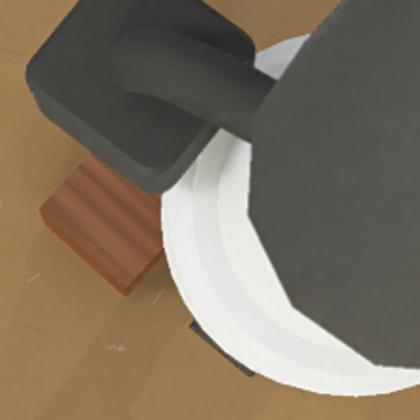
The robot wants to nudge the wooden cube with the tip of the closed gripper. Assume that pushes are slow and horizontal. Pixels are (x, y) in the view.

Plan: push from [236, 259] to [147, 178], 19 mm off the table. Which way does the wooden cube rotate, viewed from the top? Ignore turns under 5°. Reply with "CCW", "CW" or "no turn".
CCW
